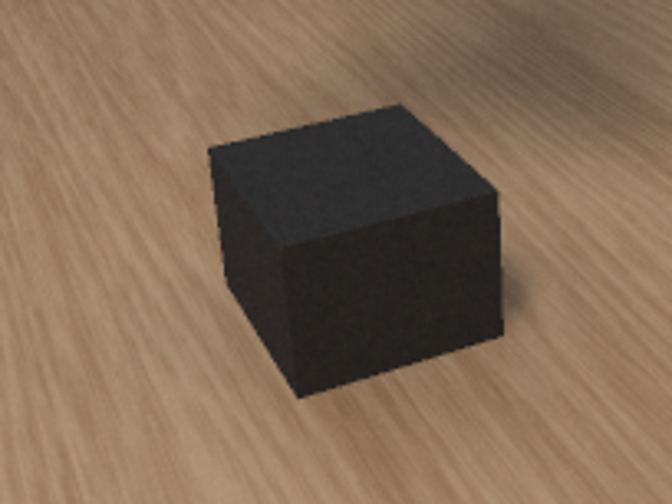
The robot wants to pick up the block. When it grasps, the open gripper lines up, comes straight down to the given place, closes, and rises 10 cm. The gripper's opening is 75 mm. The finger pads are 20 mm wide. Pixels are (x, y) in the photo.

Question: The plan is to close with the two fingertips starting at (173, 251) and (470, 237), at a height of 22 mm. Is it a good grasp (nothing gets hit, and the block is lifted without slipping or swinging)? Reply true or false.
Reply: false
